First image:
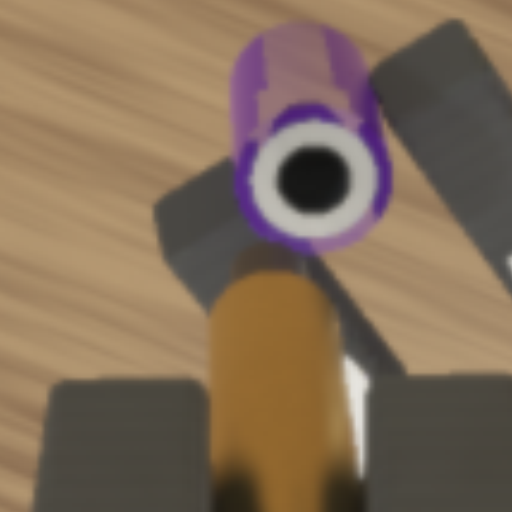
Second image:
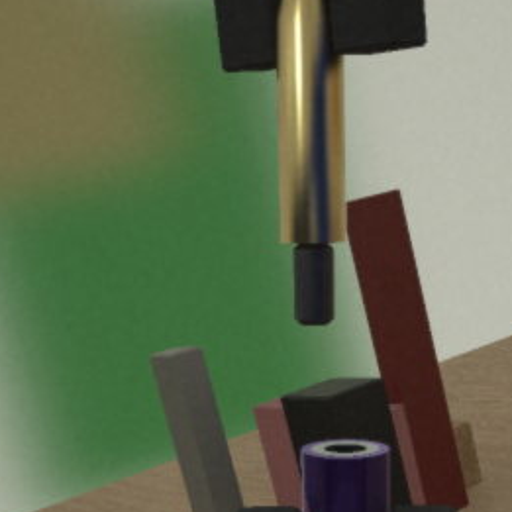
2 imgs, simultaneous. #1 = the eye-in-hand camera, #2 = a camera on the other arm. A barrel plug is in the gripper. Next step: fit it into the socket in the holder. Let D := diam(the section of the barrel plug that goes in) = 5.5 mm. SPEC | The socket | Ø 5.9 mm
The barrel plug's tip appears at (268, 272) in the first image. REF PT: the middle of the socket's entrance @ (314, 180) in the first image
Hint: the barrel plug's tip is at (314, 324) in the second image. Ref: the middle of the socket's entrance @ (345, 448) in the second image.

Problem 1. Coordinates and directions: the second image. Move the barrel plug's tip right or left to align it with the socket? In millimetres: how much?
Right, 4.0 mm
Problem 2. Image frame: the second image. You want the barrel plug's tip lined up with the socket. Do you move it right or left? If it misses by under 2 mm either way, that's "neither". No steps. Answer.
Right
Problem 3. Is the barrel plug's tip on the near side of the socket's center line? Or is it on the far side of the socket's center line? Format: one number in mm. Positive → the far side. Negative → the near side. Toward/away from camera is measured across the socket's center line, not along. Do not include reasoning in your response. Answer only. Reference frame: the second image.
1.4
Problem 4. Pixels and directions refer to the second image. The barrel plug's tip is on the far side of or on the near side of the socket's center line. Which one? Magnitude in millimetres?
Far side, 1.4 mm
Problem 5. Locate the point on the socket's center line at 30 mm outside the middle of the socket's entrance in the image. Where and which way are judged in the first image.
(336, 328)
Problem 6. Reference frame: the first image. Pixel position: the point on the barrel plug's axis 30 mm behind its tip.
(284, 454)
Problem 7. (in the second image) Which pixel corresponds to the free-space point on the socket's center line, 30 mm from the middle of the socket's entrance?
(342, 227)
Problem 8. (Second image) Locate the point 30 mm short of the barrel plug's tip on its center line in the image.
(310, 95)
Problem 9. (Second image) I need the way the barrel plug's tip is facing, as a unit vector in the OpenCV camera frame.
[0.02, 0.98, 0.20]
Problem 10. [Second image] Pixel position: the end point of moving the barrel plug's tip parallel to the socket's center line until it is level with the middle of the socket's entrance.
(316, 447)
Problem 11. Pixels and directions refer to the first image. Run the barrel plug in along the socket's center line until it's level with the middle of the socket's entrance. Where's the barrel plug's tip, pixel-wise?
(261, 193)
